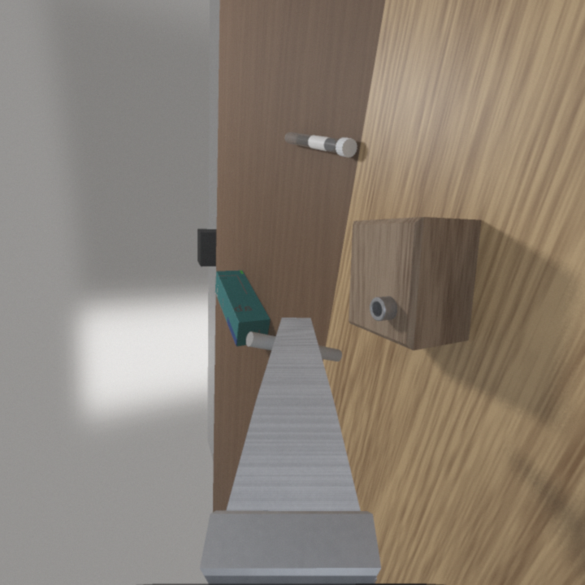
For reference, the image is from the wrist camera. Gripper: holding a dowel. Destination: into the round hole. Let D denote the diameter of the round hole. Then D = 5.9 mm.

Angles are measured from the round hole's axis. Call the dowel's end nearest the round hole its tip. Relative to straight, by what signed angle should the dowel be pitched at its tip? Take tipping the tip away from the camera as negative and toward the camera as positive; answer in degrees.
+12°
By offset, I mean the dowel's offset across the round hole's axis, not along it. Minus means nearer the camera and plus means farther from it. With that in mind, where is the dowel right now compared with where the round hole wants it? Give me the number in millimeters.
+20.5 mm
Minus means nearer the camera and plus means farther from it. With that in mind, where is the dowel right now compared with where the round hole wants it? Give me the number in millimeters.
+20.5 mm
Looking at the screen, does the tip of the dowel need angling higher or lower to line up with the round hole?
Higher
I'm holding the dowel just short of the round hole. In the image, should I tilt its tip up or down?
Up
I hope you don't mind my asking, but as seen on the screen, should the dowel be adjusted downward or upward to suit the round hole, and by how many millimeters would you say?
Upward, 15.8 mm
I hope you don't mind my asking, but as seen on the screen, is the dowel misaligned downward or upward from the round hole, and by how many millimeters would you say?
Downward, 15.8 mm
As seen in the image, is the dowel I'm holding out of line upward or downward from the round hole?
downward
